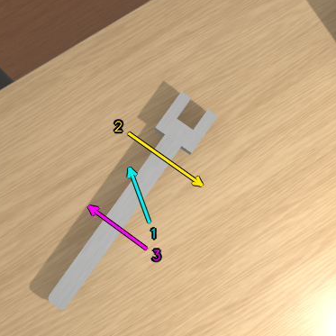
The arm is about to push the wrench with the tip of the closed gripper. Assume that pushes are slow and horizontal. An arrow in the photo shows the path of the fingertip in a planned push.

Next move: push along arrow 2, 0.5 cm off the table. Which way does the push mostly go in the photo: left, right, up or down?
right

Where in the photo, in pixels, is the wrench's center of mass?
[136, 192]

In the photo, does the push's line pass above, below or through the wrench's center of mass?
Above it

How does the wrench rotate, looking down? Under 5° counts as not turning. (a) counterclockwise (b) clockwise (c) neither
b
